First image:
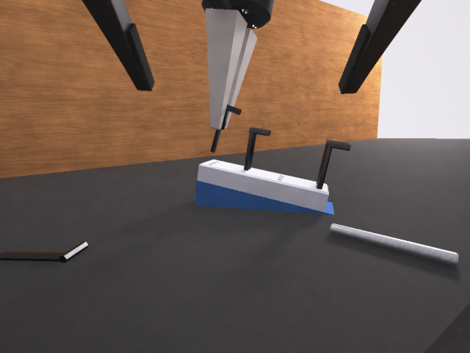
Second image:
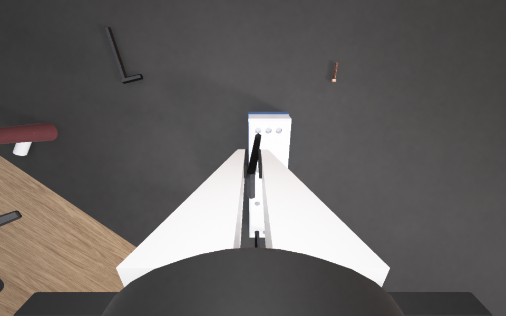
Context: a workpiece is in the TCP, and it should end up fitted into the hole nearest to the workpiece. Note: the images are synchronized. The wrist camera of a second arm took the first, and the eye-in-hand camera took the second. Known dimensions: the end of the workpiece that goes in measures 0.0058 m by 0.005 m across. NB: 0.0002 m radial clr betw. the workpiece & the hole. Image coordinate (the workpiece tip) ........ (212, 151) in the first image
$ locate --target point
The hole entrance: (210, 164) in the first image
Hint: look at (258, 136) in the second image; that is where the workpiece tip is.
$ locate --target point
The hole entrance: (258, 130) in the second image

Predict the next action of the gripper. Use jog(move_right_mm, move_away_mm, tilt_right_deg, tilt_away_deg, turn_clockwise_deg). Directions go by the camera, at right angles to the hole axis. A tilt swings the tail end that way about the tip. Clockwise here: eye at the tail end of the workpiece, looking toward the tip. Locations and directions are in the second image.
jog(0.0, -0.6, 7, -10, 0)

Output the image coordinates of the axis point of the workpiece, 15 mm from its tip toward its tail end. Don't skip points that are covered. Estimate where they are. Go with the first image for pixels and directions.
(216, 139)

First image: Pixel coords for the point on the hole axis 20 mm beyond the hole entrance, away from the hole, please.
(212, 146)

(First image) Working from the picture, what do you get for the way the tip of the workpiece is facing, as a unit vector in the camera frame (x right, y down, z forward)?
[-0.28, 0.87, 0.40]

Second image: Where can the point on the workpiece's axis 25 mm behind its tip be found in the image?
(255, 152)

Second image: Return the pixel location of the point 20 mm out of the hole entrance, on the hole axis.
(258, 137)

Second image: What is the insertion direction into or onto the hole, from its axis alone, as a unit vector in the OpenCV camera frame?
[0.00, -0.40, 0.92]

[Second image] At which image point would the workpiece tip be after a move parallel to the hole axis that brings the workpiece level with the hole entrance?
(258, 131)

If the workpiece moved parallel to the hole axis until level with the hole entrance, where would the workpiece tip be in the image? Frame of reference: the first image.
(211, 164)

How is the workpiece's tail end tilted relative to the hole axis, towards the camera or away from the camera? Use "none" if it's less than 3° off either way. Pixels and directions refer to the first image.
Towards

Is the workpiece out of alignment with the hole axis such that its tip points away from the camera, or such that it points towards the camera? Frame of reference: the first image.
Away

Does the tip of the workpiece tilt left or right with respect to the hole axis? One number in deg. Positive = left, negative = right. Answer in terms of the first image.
7.4

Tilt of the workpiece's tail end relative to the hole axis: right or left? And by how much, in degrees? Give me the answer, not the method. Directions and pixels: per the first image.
7.4° right
